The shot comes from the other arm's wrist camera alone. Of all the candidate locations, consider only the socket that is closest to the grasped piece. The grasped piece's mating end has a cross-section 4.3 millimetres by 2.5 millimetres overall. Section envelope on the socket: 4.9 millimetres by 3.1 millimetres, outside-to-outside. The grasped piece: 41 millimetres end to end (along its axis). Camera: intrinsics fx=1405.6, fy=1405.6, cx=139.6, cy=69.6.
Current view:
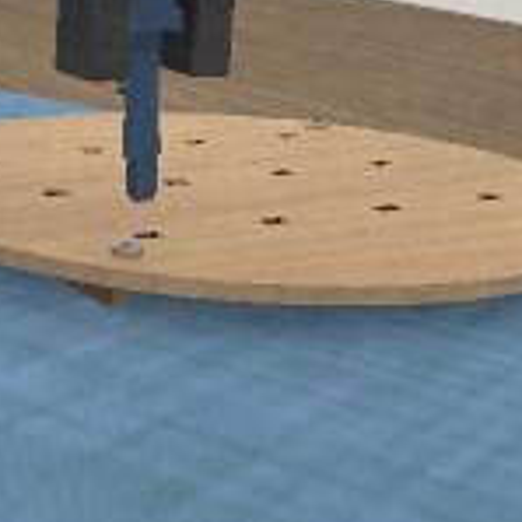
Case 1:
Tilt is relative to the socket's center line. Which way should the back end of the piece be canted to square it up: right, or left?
It should be canted right.
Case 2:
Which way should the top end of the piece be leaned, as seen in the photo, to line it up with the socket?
Right
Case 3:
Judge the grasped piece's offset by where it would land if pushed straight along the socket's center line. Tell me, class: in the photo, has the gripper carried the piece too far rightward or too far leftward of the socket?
It has carried it too far leftward.
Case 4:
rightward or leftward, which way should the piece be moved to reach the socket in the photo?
rightward
